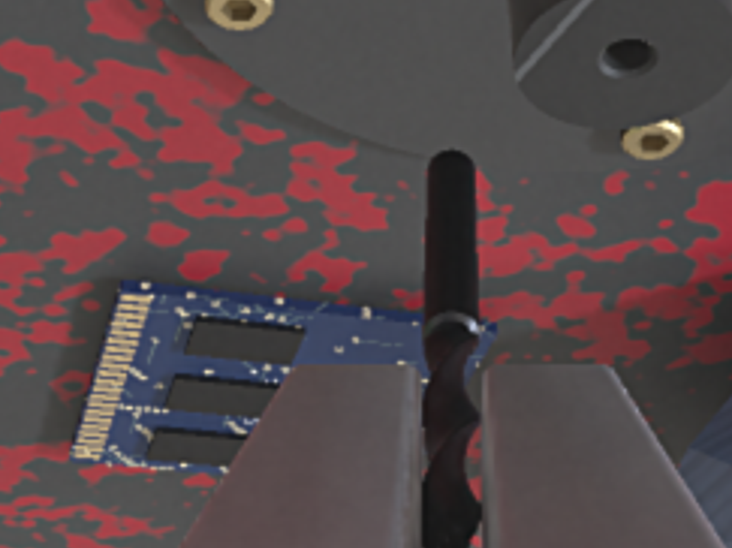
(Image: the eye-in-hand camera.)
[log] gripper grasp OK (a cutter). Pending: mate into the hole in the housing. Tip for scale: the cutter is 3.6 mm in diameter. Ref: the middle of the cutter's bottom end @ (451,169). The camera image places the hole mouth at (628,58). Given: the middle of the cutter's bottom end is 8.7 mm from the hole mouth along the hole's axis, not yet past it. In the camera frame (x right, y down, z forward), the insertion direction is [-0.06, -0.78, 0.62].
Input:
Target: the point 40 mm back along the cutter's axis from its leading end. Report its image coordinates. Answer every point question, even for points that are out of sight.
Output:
(451,495)
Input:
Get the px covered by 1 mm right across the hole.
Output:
13.3
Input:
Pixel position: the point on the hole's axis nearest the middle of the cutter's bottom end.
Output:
(642,150)
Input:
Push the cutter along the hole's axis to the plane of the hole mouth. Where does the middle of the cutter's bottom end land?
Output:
(444,77)
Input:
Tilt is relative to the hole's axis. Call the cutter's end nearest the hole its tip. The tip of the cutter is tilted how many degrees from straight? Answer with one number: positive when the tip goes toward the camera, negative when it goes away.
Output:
-28°
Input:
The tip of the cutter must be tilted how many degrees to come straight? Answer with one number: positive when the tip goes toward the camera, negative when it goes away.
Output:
+28°
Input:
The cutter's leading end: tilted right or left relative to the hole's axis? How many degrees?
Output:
0 deg
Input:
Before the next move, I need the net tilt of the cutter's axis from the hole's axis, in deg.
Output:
28 deg
